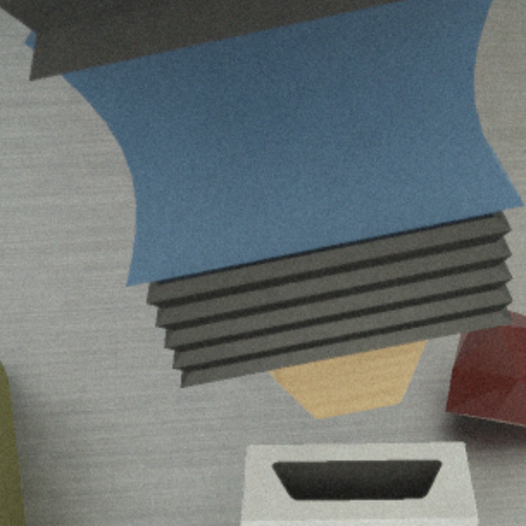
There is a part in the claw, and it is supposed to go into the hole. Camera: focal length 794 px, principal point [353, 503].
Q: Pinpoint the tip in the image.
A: [356, 400]
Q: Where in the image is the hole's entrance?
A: [358, 479]
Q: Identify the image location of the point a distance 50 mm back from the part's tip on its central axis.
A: [299, 120]
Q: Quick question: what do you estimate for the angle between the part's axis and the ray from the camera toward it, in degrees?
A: 51°
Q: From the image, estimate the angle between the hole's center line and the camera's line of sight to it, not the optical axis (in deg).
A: 44°
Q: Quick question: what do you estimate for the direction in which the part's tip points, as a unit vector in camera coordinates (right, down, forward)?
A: [0.16, 0.68, 0.72]
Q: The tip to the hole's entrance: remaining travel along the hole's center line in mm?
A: 10.8 mm
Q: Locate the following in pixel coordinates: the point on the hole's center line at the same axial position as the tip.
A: [359, 436]
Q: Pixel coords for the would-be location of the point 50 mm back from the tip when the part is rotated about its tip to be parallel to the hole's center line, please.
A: [362, 119]
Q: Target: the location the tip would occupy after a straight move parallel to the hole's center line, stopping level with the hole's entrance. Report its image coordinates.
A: [355, 443]
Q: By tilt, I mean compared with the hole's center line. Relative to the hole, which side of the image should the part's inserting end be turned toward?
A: Left
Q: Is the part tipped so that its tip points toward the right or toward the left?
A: Its tip points toward the right.
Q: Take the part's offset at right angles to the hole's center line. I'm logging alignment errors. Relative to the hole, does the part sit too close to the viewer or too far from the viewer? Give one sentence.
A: It sits too far from the viewer.
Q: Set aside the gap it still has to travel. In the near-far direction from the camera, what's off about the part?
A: It's too far from the camera.
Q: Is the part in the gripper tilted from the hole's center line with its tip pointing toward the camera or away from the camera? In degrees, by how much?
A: toward, 1°
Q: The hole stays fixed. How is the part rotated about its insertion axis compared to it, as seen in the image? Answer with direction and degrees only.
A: counterclockwise 4 degrees
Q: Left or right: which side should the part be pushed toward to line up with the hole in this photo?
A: right
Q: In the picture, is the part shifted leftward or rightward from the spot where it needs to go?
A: It's shifted leftward.
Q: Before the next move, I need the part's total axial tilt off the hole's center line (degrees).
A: 10°
